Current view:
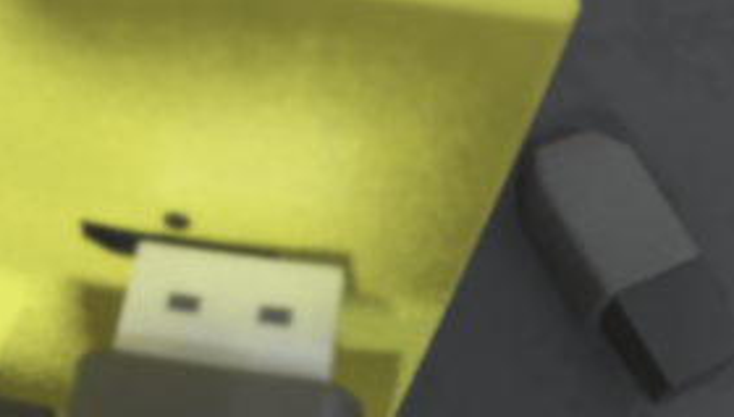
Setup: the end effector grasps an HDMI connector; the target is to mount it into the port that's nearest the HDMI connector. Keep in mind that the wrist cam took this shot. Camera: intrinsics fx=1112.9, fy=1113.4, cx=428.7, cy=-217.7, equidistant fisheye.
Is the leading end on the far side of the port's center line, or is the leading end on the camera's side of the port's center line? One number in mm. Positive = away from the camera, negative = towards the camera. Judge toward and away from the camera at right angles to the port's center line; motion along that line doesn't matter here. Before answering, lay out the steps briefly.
Leading end at x=243, y=268, port at x=177, y=252
Gap along the axis ≈ 2.0 mm
Pushed straight in, it lands at x=247, y=244
Its miss has a component of 20.8 px towards the camera
Scale that way ≈ 6.12 px/mm
Offset = 20.8 / 6.12 = 3.4 mm
So: -3.4
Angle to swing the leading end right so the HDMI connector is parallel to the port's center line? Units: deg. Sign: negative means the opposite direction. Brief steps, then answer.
Leading end at x=243, y=268
10 mm back along its center line: x=218, y=399
If it were straight, that would be at x=224, y=399
The difference has a component of 5.8 px left
At about 15.45 px/mm, that's 5.8 / 15.45 = 0.4 mm
Its tail end leans asin(0.4 / 10) = 2° that way, so its leading end points right
So: -2
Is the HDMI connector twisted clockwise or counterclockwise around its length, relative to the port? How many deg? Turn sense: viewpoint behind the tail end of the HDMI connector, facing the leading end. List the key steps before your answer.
Across its leading end, its midline runs from x=146, y=254 to x=343, y=280
Matched to the port, that would run from x=145, y=248 to x=342, y=286
So it's rolled about 8° counterclockwise
So: counterclockwise, 8°
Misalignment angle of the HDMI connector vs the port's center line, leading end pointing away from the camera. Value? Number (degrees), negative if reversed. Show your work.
If it were straight, the HDMI connector would be seen about 64° from end-on
It's seen about 65° from end-on
Its tail end leans 65 - 64 = 1° away from the camera, so its leading end points towards the camera
So: -1
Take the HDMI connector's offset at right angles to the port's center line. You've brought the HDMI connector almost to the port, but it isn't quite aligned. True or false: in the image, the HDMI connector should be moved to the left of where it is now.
True
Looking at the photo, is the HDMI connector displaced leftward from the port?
No
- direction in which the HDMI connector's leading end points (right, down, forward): [0.08, -0.63, 0.77]
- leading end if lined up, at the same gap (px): x=173, y=275
